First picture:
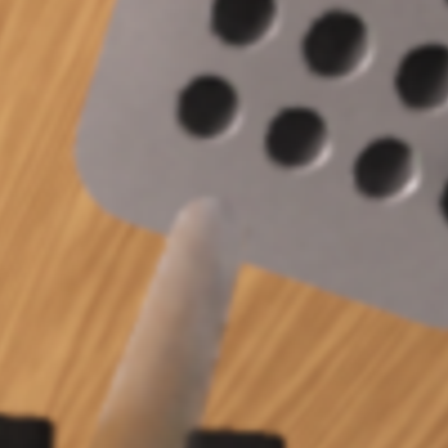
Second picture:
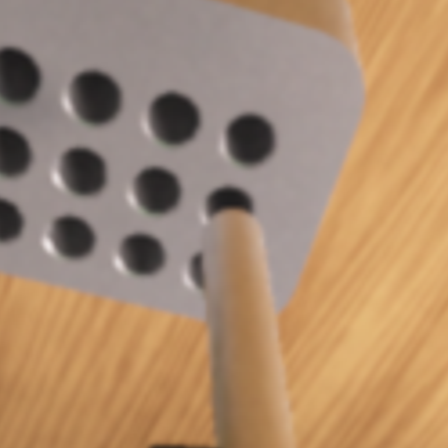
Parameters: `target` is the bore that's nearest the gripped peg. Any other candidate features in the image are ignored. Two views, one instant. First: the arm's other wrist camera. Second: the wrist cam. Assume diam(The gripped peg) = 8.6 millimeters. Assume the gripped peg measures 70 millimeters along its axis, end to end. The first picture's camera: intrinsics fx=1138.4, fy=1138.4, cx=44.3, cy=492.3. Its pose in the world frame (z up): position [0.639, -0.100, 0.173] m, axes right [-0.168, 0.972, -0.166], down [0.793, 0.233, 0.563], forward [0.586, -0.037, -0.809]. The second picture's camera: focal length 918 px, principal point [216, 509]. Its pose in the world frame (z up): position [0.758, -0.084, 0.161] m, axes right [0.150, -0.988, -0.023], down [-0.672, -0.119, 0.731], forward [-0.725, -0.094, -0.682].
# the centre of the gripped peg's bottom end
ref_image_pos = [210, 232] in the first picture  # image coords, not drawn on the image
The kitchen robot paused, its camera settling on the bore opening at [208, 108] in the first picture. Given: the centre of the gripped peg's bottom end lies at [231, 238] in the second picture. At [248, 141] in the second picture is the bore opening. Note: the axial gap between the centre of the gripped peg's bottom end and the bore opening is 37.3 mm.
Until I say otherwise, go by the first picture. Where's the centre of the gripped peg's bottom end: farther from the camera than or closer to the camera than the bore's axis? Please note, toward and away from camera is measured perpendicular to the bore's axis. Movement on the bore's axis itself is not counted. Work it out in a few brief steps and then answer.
The first picture: leading end at [210, 232], bore at [208, 108]
The second picture: leading end at [231, 238], bore at [248, 141]
Let g be the gap along the axis, d the offset away from the first picture's camera, and s the offset to the right in the first picture
s ≈ 2.7 mm
In the first picture it looks 13.6 mm out along the axis: 0.28 g + 0.96 d - 0.03 s = 13.6
In the second picture it looks 12.6 mm out along the axis: 0.42 g - 0.9 d - 0.06 s = 12.6
Solving: g = 37.5 mm, d = 3.3 mm
=> farther
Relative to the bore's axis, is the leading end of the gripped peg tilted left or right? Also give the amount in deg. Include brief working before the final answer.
Leading end at [210, 232]
30 mm back along its center line: [173, 350]
If it were straight, that would be at [195, 351]
The difference has a component of 21.9 px left
At about 10.48 px/mm, that's 21.9 / 10.48 = 2.1 mm
Its back end leans asin(2.1 / 30) = 4° that way, so its leading end points right
=> 4° right
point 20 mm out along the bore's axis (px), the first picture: [200, 153]
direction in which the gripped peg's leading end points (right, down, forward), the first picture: [0.23, -0.56, 0.80]
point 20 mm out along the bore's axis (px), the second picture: [248, 200]
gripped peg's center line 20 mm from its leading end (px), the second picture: [240, 321]
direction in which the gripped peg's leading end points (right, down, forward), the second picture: [-0.05, -0.73, 0.69]
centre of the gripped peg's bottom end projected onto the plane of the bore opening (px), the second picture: [234, 120]
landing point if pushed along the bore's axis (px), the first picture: [223, 134]
